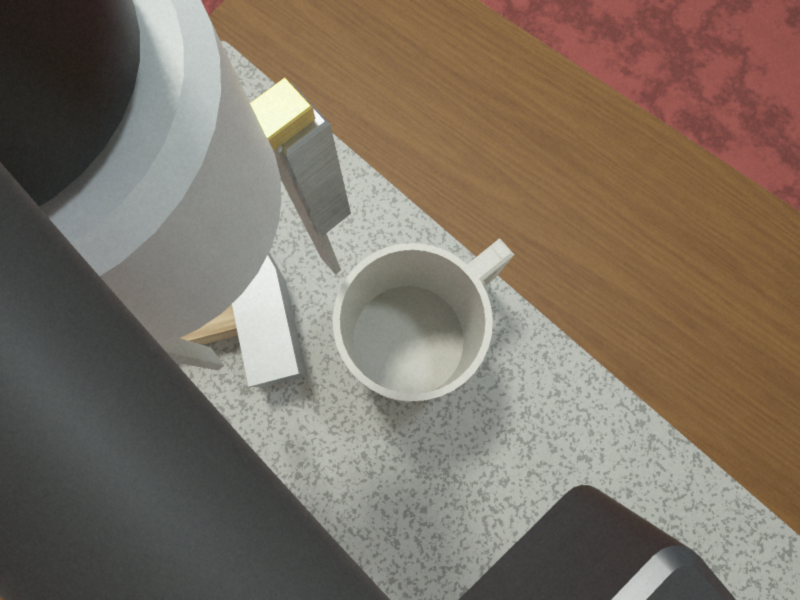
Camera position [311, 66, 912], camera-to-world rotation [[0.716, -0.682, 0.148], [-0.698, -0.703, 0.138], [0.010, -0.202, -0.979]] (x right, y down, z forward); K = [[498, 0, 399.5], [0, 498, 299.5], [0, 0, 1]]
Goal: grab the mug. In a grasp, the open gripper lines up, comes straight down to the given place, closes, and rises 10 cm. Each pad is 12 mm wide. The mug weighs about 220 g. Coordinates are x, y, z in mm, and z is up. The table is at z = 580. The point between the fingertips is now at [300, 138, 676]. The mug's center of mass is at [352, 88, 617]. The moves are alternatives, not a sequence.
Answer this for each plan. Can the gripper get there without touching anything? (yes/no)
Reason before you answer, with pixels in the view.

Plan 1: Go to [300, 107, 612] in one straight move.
Path of the gripper's tip: [274, 310] to [334, 365]
Height above the table: 96 mm to 32 mm
After 12 mm, a finger hits the mug at [346, 279].
Answer: no

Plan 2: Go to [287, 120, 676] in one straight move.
Path of the gripper's tip: [274, 310] to [278, 354]
Height above the table: 96 mm to 96 mm
Nothing is in the way.
Answer: yes

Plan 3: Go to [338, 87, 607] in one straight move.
Path of the gripper's tip: [274, 310] to [402, 346]
Height above the table: 96 mm to 27 mm
After 13 mm, a finger hits the mug at [349, 274].
Answer: no
